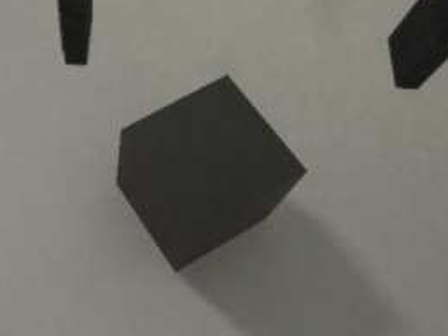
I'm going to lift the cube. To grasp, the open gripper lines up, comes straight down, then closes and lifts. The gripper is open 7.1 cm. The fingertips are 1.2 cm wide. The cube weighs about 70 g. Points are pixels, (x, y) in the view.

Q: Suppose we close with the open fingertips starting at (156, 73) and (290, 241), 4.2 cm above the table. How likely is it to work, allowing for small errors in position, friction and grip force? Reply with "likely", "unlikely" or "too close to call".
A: too close to call
